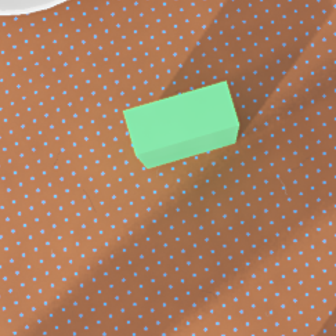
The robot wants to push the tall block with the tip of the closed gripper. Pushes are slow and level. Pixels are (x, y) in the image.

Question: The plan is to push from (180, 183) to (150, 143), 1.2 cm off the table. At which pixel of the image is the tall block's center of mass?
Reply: (183, 128)

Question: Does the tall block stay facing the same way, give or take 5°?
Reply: No.
